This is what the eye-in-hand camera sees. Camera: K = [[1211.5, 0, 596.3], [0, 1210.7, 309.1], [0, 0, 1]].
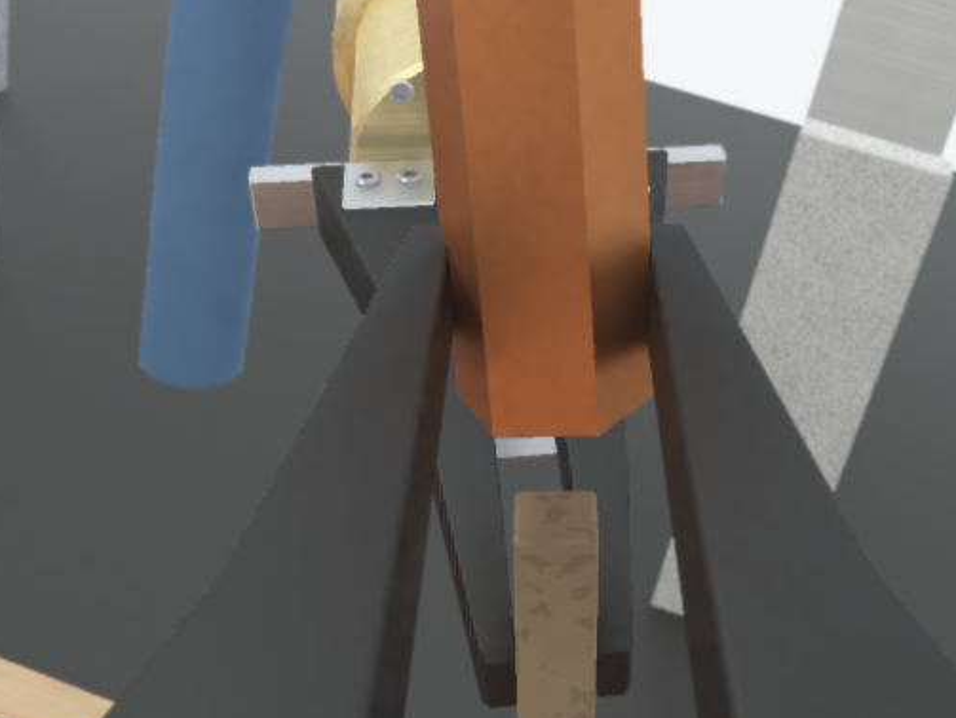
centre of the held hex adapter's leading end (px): [556, 396]
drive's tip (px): [555, 514]
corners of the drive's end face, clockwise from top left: [520, 491], [591, 491], [593, 537], [518, 538]
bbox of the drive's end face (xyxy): [518, 491, 593, 538]
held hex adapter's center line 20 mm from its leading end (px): [544, 231]
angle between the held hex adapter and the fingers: 97 degrees
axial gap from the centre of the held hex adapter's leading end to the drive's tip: 11.1 mm
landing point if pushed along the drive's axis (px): [556, 474]
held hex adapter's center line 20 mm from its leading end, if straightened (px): [555, 240]
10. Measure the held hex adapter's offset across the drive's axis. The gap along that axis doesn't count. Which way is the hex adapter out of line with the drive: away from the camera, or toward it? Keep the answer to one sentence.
It is out of line away from the camera.
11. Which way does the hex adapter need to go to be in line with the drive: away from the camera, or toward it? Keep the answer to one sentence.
It needs to go toward the camera.
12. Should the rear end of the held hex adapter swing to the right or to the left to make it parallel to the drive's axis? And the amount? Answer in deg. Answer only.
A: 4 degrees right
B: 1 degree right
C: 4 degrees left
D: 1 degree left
A
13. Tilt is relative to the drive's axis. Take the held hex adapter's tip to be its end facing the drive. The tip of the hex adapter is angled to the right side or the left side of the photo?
It is angled to the right side.
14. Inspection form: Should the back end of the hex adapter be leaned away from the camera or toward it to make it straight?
The back end should be leaned 7° toward the camera.
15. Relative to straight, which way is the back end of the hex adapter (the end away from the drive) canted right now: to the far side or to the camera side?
Far side
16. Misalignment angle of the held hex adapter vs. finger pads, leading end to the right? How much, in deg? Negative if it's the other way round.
+4
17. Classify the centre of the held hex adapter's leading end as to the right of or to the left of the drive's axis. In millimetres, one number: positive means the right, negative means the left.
0.0
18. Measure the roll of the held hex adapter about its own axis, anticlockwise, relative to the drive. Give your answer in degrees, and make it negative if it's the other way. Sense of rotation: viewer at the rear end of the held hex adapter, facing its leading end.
-7
